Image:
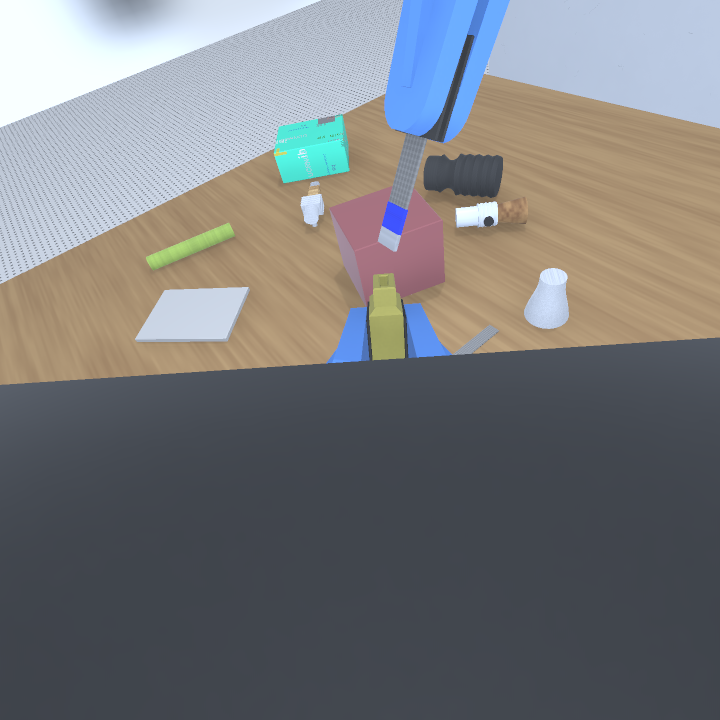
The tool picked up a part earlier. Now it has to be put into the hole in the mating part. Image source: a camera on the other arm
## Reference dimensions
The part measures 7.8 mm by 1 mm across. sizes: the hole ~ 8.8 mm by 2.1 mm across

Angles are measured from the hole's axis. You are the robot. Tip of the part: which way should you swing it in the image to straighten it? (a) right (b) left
a

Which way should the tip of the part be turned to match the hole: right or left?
Right

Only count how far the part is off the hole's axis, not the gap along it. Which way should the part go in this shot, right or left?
It should go left.

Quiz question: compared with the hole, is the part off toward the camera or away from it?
Toward it

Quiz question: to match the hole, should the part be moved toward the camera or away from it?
Away from it

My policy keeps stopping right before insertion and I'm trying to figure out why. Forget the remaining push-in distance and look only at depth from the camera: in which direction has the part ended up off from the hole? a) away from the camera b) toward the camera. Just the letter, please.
b
